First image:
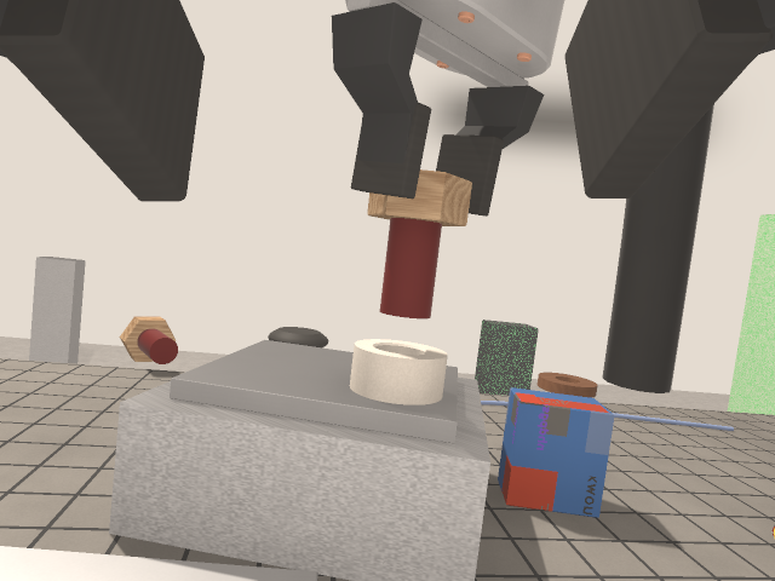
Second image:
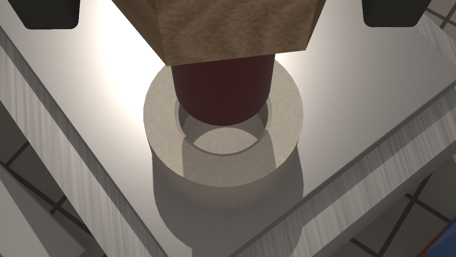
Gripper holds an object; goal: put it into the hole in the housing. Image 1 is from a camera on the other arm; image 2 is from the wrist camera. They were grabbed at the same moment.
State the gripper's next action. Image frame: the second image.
It's lined up and straight, so push it straight in.
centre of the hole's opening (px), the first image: [401, 348]
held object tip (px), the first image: [405, 314]
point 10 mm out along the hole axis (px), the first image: [404, 321]
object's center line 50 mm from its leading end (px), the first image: [421, 178]
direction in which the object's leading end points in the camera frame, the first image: [-0.12, 0.99, 0.07]
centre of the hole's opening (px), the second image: [223, 110]
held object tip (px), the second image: [222, 82]
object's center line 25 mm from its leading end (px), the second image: [221, 5]
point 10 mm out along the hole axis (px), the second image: [223, 88]
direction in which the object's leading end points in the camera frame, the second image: [0.00, 0.41, 0.91]
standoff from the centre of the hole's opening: 12.9 mm
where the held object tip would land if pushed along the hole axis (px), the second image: [222, 110]
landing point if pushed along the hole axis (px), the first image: [400, 348]

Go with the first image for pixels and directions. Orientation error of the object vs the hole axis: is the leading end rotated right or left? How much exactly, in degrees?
right, 0.1 degrees
